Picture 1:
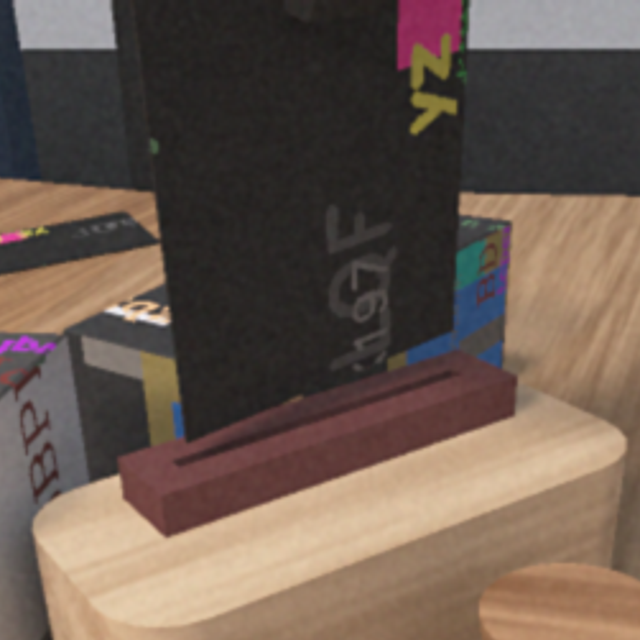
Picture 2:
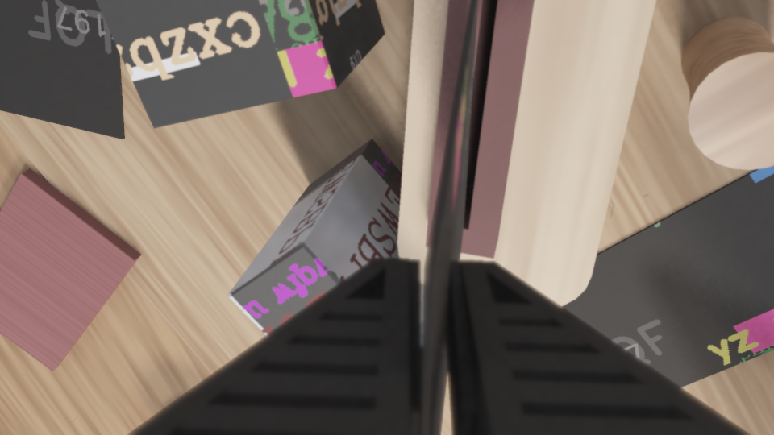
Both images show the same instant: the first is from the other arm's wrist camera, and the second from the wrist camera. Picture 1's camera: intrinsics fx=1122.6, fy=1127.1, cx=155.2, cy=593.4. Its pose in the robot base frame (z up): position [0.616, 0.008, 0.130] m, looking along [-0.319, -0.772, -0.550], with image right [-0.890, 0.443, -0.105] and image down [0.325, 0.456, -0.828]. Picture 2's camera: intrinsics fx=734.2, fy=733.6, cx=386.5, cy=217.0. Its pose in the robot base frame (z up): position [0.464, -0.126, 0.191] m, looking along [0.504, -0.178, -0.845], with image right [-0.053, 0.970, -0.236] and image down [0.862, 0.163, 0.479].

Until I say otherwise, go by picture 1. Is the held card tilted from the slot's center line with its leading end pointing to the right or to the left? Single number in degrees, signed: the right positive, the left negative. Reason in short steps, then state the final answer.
Leading end at (324,384)
50 mm back along its center line: (315,65)
If it were straight, that would be at (316,55)
The difference has a component of 1.9 px to the left
At about 7.25 px/mm, that's 1.9 / 7.25 = 0.3 mm
Its rear end leans asin(0.3 / 50) = 0° that way
Answer: 0
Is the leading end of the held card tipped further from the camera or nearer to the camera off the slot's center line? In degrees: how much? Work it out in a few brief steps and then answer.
If it were straight, the held card would be seen about 66° from end-on
It's seen about 60° from end-on
Its rear end leans 66 - 60 = 6° nearer to the camera, so its leading end points further from the camera
Answer: 6° further
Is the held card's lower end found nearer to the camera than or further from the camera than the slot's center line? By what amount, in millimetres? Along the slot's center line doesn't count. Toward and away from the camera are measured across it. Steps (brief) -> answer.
Picture 1: leading end at (324,384), slot at (322,415)
Picture 2: leading end at (468,114), slot at (476,112)
Let g be the gap along the axis, d the offset away from picture 1's camera, and s the offset to the right in picture 1
s ≈ 0.5 mm
In picture 1 it looks 5.1 mm out along the axis: 0.91 g + 0.43 d = 5.1
In picture 2 it looks -1.3 mm across the axis (right is positive): -0.94 d + 0.35 s = -1.3
Solving: g = 4.9 mm, d = 1.6 mm
Answer: 1.6 mm further
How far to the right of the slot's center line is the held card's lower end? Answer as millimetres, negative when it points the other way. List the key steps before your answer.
Leading end at (324,384), slot at (322,415)
Gap along the axis ≈ 4.9 mm
Pushed straight in, it lands at (325,411)
Its miss has a component of 2.8 px to the right
Scale that way ≈ 6.02 px/mm
Offset = 2.8 / 6.02 = 0.5 mm
Answer: 0.5
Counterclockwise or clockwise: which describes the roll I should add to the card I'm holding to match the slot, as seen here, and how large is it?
Clockwise, 3°.
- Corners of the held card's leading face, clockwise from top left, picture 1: (192,439), (443,332), (446,334), (195,441)
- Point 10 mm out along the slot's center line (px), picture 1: (321,359)
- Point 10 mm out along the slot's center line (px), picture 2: (469,131)
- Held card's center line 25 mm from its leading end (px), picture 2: (460,177)
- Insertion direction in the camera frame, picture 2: [0.24, -0.48, 0.85]
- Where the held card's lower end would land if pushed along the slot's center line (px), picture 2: (472,106)
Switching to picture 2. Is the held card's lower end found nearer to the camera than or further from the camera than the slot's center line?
Nearer
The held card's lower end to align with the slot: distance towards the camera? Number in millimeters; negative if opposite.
-1.0
